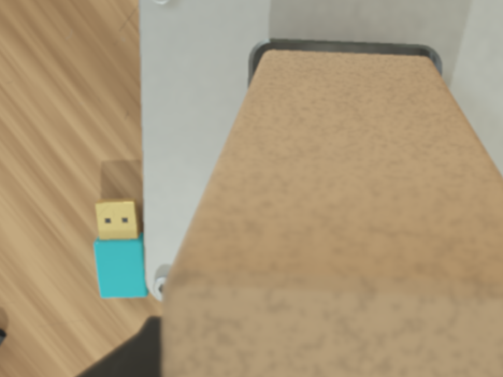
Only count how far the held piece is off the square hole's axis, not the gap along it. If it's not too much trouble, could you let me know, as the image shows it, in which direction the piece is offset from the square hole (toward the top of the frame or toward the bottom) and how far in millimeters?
Toward the top of the frame, 1.1 mm

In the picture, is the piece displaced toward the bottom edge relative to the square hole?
No
